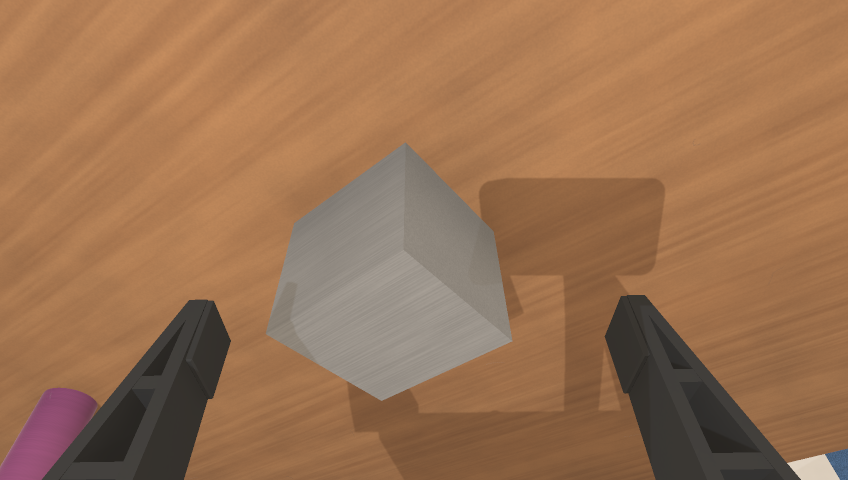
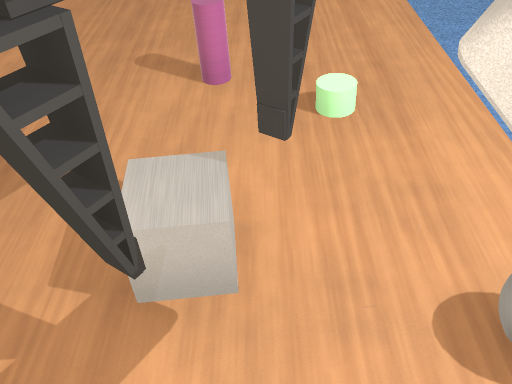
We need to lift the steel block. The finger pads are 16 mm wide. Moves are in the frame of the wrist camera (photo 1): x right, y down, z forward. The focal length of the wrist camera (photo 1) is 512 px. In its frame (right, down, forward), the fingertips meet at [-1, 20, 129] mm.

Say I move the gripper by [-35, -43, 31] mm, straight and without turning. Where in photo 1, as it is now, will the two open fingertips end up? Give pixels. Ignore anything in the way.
[151, 167] and [465, 164]

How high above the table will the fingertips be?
22 mm

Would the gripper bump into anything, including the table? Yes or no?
No

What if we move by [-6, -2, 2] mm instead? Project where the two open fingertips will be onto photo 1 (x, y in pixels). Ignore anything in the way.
[202, 311] and [585, 307]

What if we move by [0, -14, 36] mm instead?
[267, 260] and [571, 257]

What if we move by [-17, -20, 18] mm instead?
[188, 241] and [529, 238]

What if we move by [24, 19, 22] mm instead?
[335, 372] and [667, 368]

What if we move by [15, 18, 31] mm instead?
[310, 361] and [622, 357]

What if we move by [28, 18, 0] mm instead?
[336, 392] and [723, 387]

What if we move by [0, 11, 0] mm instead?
[223, 364] and [611, 359]

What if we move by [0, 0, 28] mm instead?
[259, 306] and [577, 302]
